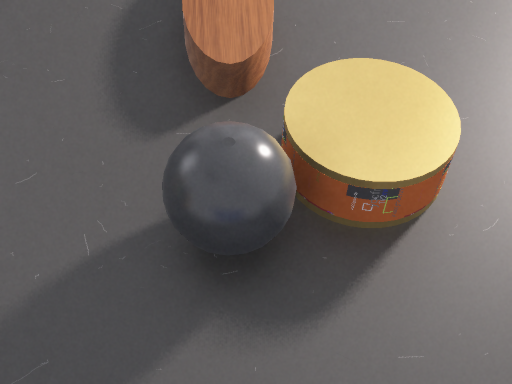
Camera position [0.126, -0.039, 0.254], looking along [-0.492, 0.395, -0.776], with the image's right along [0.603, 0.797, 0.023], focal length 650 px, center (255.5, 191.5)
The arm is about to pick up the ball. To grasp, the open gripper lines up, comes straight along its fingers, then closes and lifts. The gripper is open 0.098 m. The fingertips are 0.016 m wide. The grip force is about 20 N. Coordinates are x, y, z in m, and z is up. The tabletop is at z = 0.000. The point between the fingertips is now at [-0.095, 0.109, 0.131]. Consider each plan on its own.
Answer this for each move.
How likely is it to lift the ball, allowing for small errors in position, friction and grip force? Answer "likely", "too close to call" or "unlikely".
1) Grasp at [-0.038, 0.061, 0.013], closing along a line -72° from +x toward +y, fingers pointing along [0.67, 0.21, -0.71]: too close to call
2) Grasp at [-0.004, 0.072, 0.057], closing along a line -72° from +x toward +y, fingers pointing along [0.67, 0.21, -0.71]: unlikely
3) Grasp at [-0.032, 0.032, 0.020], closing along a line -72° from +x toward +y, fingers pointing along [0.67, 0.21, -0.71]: unlikely
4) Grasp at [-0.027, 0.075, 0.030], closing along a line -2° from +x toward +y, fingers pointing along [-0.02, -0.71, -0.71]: likely
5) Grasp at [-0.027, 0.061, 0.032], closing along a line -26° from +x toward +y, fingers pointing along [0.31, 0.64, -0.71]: likely
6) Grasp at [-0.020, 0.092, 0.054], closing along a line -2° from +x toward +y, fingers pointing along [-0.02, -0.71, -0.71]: unlikely
